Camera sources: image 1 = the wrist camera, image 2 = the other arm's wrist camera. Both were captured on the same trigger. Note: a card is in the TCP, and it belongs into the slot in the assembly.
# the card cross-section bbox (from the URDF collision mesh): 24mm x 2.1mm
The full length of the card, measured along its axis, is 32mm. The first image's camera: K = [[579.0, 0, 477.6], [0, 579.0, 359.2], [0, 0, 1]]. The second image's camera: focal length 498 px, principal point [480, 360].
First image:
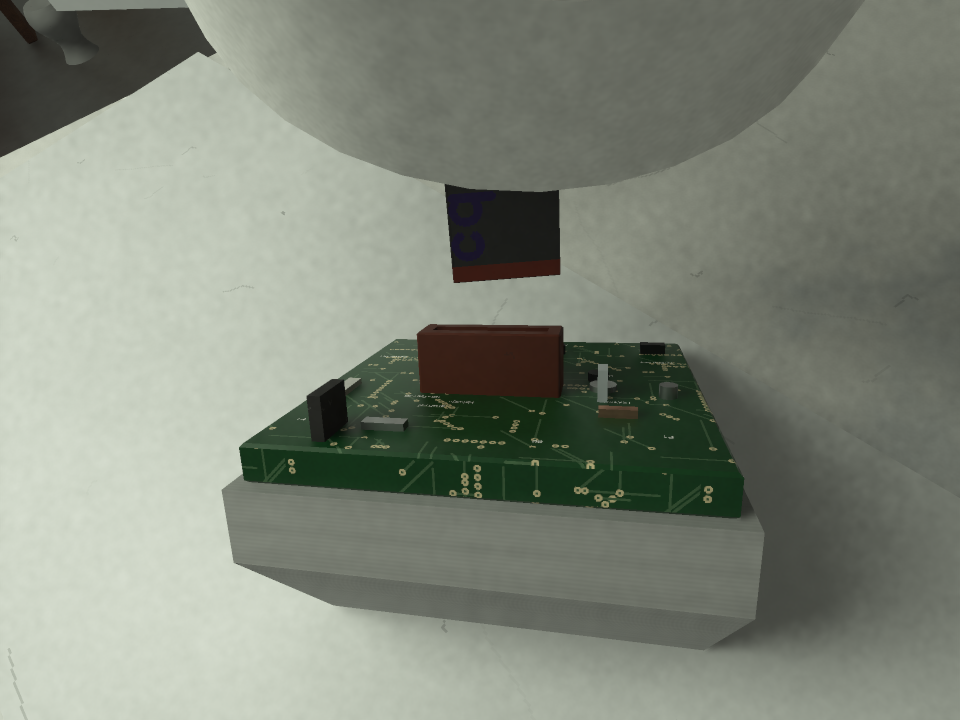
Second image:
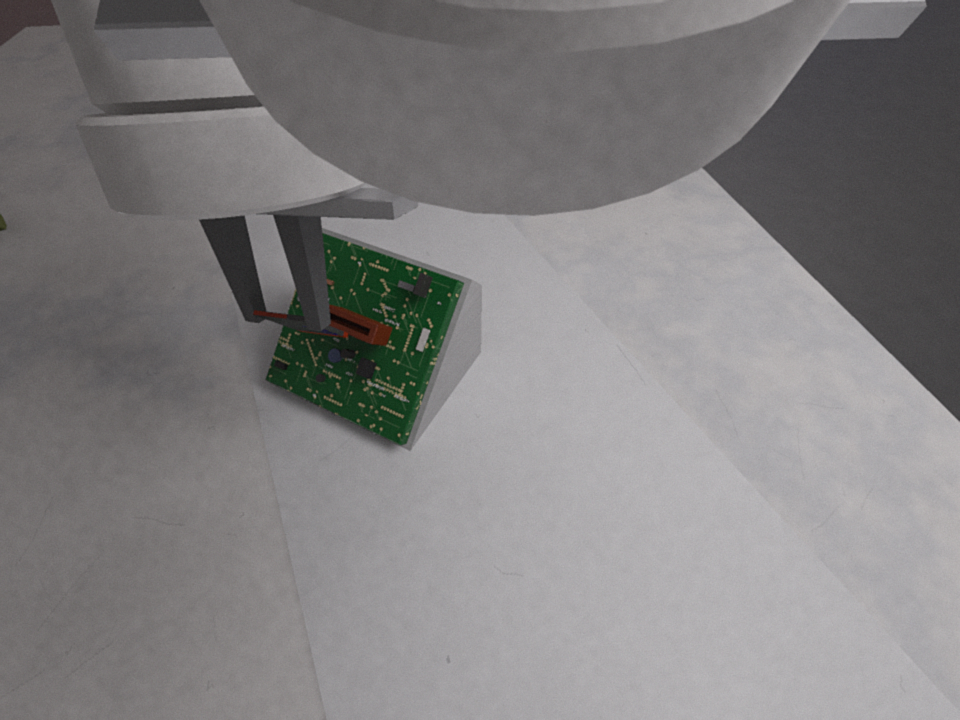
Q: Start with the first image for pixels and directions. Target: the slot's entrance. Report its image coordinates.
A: [490, 329]

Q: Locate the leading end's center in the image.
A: [506, 278]

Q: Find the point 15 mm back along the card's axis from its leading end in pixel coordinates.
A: [503, 210]

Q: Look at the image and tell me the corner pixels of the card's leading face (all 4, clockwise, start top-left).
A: [453, 281], [559, 272], [560, 275], [453, 283]

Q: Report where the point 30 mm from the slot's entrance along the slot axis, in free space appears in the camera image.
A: [486, 187]

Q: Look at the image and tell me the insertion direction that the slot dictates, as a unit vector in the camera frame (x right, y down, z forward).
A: [0.03, 0.96, 0.26]

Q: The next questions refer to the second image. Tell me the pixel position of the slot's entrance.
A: [347, 323]

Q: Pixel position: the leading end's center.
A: [324, 332]

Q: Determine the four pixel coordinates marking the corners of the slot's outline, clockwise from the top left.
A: [326, 310], [370, 328], [368, 336], [324, 318]

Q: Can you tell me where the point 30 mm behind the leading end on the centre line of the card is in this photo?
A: [282, 316]

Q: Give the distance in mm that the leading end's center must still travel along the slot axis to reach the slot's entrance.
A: 10.4 mm

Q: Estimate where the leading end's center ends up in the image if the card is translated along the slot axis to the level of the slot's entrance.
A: [337, 334]

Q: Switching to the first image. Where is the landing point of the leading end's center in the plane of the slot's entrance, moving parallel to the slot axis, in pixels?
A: [507, 323]

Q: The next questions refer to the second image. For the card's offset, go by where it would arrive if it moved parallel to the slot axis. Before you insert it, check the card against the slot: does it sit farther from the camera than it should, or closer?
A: Farther

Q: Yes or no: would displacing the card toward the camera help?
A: Yes

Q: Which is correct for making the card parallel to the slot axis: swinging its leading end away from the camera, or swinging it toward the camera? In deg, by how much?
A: Toward, 2°

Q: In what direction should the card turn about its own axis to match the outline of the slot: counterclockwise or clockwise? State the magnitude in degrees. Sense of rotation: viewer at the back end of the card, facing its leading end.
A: Clockwise, 13°

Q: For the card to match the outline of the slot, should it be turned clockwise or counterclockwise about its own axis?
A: Clockwise

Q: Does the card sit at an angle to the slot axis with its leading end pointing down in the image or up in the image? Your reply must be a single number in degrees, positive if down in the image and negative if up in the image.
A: 7

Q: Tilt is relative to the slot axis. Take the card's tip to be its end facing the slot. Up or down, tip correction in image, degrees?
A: Up 7°

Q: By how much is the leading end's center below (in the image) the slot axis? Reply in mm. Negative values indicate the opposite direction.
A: 5.7

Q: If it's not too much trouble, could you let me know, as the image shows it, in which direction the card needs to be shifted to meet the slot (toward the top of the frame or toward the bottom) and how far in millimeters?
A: Toward the top of the frame, 5.7 mm
